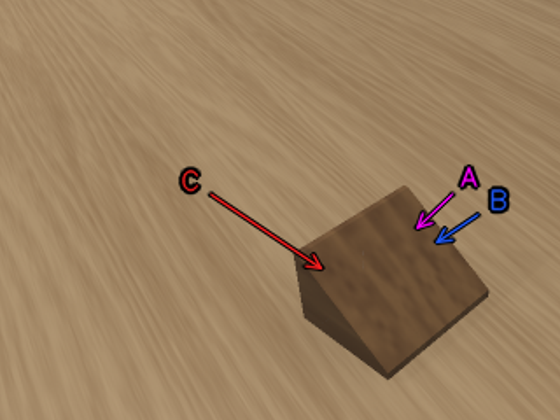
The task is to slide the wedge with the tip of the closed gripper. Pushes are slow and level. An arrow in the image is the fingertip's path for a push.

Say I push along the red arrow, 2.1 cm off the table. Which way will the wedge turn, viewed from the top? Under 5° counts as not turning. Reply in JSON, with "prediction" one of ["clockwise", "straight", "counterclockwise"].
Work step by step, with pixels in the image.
The push goes from (210, 194) to (321, 268).
In the image, it goes mostly right.
The center of mass is at (385, 278). Projected to the push's height, it's at (384, 248).
The push's line passes below the center of mass.
Pushing right, below the center of mass, turns it counterclockwise.
Answer: {"prediction": "counterclockwise"}
